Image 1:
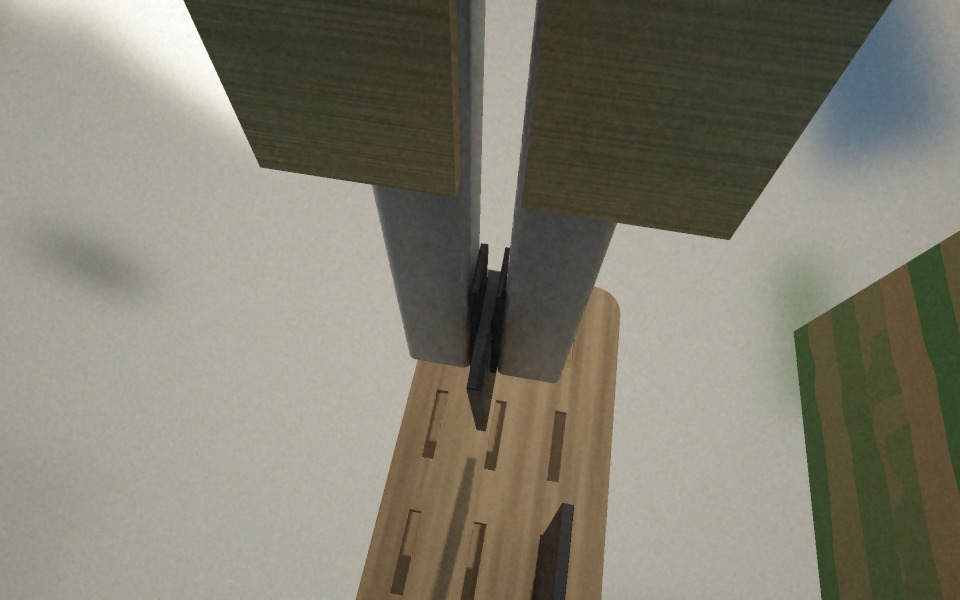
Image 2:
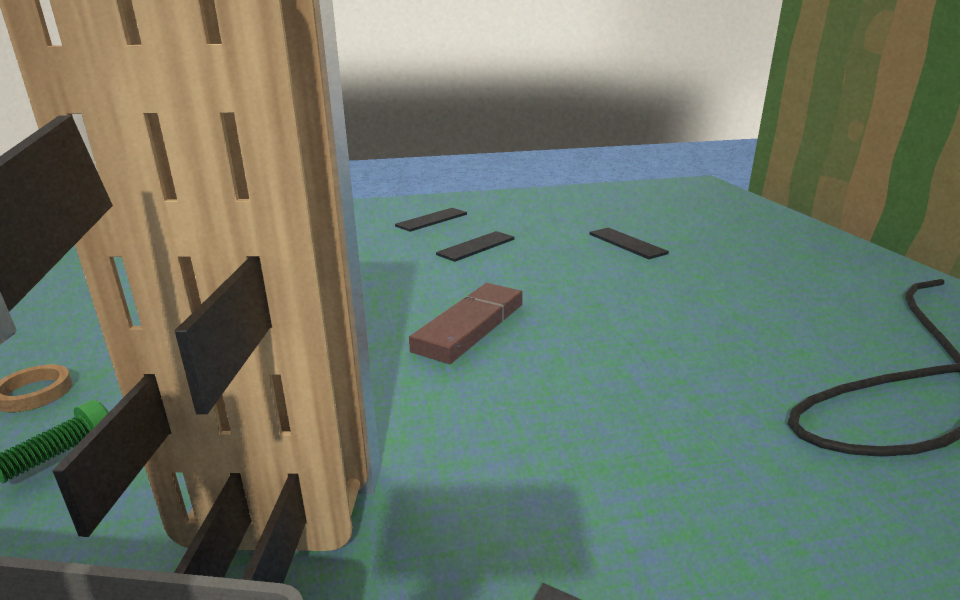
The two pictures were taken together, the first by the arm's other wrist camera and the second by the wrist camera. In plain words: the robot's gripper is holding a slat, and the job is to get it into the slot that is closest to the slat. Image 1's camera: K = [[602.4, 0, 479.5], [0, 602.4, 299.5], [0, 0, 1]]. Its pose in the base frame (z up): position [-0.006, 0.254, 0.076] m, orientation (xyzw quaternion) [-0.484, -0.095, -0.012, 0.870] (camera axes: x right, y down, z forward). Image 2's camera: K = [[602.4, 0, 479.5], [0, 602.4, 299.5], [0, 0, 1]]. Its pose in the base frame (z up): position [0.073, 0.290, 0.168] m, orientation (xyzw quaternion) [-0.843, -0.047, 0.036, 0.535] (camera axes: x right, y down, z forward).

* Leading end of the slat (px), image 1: [487, 392]
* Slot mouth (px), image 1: [495, 434]
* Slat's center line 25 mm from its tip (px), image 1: [487, 376]
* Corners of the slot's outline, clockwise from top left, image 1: [495, 400], [506, 402], [495, 470], [483, 468]
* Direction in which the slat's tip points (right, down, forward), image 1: [0.02, 0.30, 0.95]
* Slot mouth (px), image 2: [160, 158]
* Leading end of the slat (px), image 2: [87, 162]
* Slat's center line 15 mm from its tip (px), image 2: [47, 196]
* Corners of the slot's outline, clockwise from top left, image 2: [143, 113], [157, 113], [177, 201], [164, 201]
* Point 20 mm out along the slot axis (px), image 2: [115, 178]
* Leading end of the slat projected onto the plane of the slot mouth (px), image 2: [141, 143]
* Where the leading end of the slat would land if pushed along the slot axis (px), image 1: [485, 420]

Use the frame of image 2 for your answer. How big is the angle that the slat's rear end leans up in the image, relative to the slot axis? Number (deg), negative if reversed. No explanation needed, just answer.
-13.0

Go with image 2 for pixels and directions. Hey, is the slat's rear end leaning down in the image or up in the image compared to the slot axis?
Down

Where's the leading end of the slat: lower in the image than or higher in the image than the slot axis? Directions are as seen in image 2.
Higher

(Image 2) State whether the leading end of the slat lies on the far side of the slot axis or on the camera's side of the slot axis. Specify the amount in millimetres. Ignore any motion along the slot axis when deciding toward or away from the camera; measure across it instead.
2 mm to the far side

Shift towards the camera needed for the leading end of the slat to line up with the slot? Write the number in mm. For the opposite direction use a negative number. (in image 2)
+2

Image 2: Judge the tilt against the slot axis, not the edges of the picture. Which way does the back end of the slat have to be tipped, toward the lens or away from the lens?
Toward the lens

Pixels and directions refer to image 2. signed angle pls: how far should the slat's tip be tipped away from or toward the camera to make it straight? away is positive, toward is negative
+4.6°

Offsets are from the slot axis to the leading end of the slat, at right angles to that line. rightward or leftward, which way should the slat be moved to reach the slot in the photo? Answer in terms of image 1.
rightward

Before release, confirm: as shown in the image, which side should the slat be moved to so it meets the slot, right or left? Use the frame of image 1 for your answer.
Right
